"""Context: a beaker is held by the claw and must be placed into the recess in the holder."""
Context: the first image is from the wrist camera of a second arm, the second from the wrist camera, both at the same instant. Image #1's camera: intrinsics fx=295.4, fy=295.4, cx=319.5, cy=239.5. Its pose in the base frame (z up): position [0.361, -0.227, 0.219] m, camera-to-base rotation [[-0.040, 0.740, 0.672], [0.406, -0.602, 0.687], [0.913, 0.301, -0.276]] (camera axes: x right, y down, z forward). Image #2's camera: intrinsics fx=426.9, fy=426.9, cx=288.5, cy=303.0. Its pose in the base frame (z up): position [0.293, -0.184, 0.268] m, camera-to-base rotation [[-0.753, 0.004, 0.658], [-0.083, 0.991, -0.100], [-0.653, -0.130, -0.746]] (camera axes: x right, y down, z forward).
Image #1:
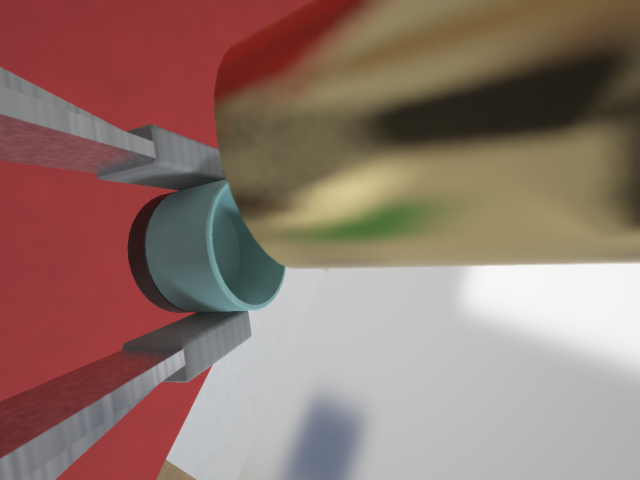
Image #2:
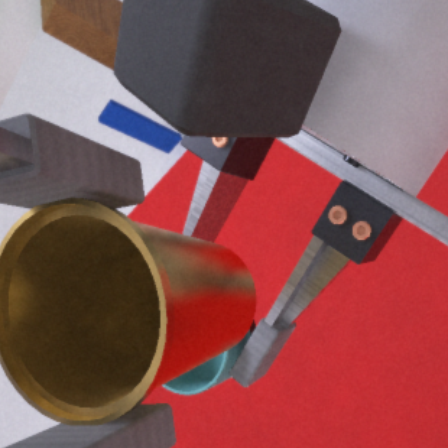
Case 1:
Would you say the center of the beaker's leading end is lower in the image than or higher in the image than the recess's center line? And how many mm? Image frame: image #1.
12.8 mm higher

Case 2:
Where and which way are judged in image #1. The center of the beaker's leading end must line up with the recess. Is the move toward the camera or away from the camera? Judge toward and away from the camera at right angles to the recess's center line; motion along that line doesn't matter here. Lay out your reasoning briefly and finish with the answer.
Image #1: leading end at (289, 162), recess at (256, 242)
Image #2: leading end at (204, 298), recess at (182, 345)
Let g be the gap along the axis, d the offset away from image #1's camera, and s the offset downward in image #1
s ≈ -12.8 mm
In image #1 it looks 5.8 mm out along the axis: 0.83 g + 0.56 d + 0.06 s = 5.8
In image #2 it looks -9.8 mm across the axis (down is positive): 0.71 d - 0.71 s = -9.8
Solving: g = 25.9 mm, d = -26.6 mm
So: Away

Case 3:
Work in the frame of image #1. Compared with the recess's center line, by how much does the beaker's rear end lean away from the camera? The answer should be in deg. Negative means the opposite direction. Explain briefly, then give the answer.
Leading end at (289, 162)
30 mm back along its center line: (561, 97)
If it were straight, that would be at (561, 97)
The difference has a component of 0.0 px away from the camera
At about 5.05 px/mm, that's 0.0 / 5.05 = 0.0 mm
Its rear end leans asin(0.0 / 30) = 0° that way
So: 0
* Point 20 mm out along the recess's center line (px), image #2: (142, 356)
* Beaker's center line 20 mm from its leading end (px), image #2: (155, 304)
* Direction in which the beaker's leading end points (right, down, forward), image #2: [0.33, -0.07, 0.94]
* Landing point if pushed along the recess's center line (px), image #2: (247, 293)
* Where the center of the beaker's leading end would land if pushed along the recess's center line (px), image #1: (153, 195)
